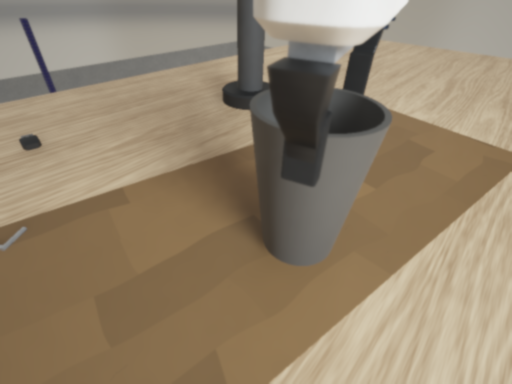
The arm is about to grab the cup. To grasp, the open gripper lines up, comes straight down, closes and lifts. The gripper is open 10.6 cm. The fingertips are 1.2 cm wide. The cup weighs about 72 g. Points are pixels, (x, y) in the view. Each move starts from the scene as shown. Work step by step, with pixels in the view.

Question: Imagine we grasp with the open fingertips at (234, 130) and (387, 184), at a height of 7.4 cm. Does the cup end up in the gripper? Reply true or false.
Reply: Way in: clear.
The fingers overlap it by 3.1 cm from their tips.
Width at the pads: 7.4 cm
Once gripped, the pads press on it about 5° from head-on.
Weight: about 72 g
Center of mass: (305, 185), 0.3 cm horizontally from the middle of where it's gripped
The pads can hold that.
Answer: true

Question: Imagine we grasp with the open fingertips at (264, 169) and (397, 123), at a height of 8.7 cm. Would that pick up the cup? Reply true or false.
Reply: Way in: clear.
The fingers overlap it by 1.7 cm from their tips.
Width at the pads: 7.2 cm
Once gripped, the pads press on it about 5° from head-on.
Weight: about 72 g
Center of mass: (305, 185), 1.5 cm horizontally from the middle of where it's gripped
The pads can hold that.
Answer: true

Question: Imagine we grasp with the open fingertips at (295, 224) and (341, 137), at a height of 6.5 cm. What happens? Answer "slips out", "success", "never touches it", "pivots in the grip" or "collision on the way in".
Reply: Way in: clear.
The fingers overlap it by 3.9 cm from their tips.
Width at the pads: 7.2 cm
Once gripped, the pads press on it about 5° from head-on.
Weight: about 72 g
Center of mass: (305, 185), 1.0 cm horizontally from the middle of where it's gripped
The pads can hold that.
Answer: success

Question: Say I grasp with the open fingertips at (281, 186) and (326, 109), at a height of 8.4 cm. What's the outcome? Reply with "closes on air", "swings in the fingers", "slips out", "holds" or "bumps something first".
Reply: Way in: clear.
The fingers overlap it by 2.1 cm from their tips.
Width at the pads: 7.5 cm
Once gripped, the pads press on it head-on.
Weight: about 72 g
Center of mass: (305, 185), 0.3 cm horizontally from the middle of where it's gripped
The pads can hold that.
Answer: holds

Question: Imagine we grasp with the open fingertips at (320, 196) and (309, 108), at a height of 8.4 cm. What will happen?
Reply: Way in: clear.
The fingers overlap it by 2.1 cm from their tips.
Width at the pads: 7.5 cm
Once gripped, the pads press on it head-on.
Weight: about 72 g
Center of mass: (305, 185), 0.3 cm horizontally from the middle of where it's gripped
The pads can hold that.
Answer: It's held firmly, and lifts cleanly.

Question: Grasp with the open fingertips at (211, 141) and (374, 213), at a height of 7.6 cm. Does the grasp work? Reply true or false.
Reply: Way in: clear.
The fingers overlap it by 2.9 cm from their tips.
They meet a corner or a slope.
That's too steep for friction to hold.
Answer: false

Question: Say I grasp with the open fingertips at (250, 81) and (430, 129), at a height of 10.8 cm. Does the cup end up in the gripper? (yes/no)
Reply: Way in: clear.
Between the pads: nothing. They close 0.3 cm short of it.
Answer: no

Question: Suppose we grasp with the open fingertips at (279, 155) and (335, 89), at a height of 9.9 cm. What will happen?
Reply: Way in: clear.
The fingers overlap it by 0.5 cm from their tips.
Width at the pads: 7.4 cm
Once gripped, the pads press on it head-on.
Weight: about 72 g
Center of mass: (305, 185), 0.9 cm horizontally from the middle of where it's gripped
The pads can hold that.
Answer: It's held firmly, and lifts cleanly.
